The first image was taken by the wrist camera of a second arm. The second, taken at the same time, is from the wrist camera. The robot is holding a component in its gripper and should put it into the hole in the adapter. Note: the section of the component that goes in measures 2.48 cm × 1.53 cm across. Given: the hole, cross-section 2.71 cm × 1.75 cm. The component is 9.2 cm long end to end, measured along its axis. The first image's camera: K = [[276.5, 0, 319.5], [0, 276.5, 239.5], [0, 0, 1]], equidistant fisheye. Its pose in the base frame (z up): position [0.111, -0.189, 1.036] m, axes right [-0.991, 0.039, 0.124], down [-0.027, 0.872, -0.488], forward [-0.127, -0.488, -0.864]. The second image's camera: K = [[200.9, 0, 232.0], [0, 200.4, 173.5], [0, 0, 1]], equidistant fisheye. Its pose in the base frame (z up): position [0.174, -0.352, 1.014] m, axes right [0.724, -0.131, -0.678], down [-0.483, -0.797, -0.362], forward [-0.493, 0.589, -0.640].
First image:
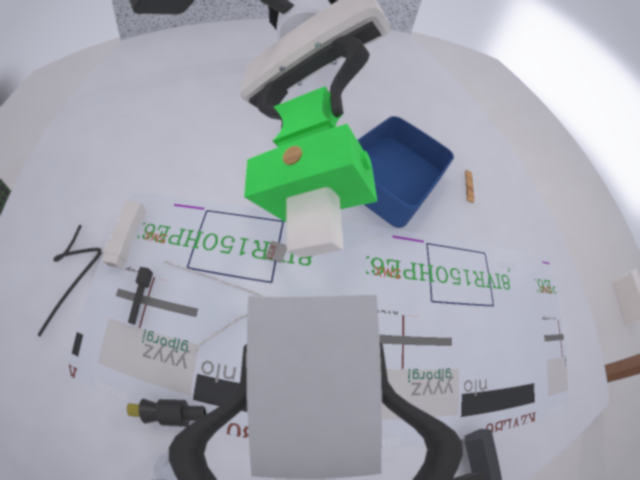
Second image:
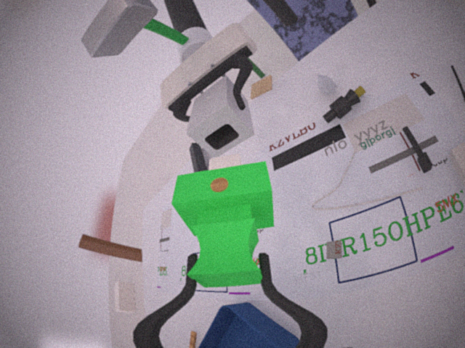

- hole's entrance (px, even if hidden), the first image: [316, 305]
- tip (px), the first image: [315, 250]
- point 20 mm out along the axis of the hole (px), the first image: [315, 260]
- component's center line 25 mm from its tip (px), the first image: [313, 203]
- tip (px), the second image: [226, 162]
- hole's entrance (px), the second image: [221, 137]
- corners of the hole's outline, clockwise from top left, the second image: [203, 139], [227, 123], [240, 135], [216, 150]
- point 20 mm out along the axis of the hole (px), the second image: [221, 152]
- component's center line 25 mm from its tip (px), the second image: [226, 186]
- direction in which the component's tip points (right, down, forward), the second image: [-0.03, -0.70, 0.71]
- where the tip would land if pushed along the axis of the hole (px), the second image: [225, 141]
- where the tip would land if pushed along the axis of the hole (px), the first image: [316, 306]
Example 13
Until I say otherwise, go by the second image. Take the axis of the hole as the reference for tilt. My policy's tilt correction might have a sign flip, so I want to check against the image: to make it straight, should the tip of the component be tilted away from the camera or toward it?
The tip should be tilted toward the camera.
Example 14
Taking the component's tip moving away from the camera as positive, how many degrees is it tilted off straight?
3°
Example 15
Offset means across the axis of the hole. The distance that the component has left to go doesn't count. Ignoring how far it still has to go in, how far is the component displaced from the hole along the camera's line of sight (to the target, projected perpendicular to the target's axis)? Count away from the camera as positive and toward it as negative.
+4.8 mm
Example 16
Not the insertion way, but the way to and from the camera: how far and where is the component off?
4.8 mm too far from the camera
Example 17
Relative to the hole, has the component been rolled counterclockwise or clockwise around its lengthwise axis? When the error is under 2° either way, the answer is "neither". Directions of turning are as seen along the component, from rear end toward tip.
clockwise
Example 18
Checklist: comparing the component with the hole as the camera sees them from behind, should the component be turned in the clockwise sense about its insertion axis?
No
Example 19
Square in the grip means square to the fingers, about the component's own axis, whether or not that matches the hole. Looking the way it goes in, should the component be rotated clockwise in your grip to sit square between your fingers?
Yes
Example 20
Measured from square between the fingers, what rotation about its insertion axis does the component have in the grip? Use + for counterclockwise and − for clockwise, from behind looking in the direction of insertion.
11°
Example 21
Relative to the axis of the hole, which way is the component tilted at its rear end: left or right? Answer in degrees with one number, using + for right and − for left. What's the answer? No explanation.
0
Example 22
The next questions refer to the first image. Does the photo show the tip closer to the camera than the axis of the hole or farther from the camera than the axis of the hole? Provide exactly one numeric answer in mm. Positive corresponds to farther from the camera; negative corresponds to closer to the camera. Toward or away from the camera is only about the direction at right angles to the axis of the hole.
6.1
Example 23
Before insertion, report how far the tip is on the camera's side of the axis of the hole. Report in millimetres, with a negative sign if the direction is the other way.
-6.1
